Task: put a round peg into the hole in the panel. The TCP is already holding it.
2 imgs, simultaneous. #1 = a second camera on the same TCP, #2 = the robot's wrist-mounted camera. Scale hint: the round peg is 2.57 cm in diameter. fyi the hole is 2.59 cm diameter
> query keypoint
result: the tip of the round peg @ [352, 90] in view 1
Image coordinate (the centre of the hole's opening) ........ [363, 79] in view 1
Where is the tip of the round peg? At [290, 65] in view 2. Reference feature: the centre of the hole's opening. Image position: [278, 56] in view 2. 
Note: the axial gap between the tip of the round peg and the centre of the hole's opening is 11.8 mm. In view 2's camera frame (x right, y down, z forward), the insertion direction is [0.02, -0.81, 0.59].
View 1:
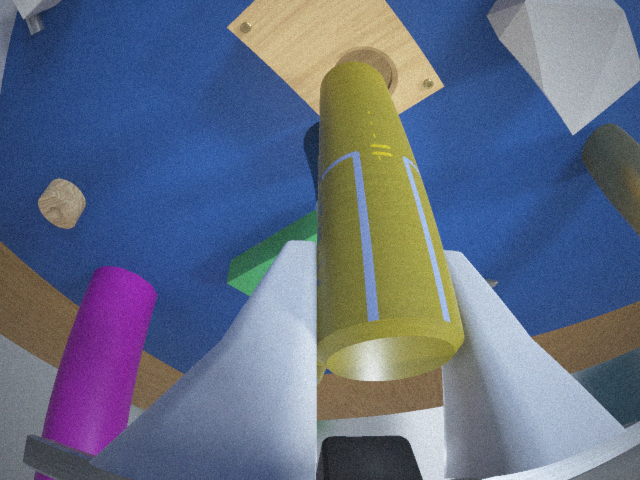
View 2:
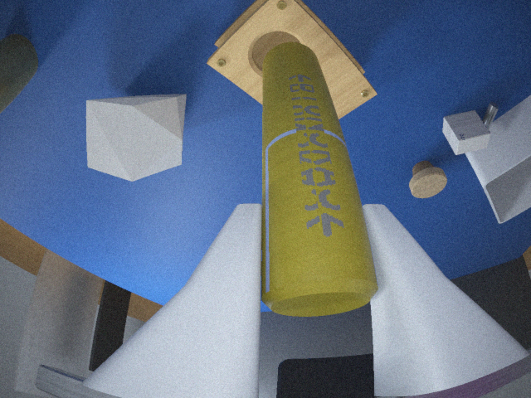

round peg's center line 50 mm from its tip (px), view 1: [366, 164]
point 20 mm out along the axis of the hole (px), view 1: [369, 98]
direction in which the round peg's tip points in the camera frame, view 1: [0.02, -0.76, 0.66]
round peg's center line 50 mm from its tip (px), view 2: [302, 135]
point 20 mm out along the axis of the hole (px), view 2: [279, 74]
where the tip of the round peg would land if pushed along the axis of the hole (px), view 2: [288, 55]
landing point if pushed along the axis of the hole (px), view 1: [350, 79]

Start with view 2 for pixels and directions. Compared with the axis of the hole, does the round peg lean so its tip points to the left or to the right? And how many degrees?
left, 1°

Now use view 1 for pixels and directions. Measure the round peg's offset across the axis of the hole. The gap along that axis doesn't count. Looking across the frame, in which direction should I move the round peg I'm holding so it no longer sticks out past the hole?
To the right.

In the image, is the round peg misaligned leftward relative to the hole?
Yes
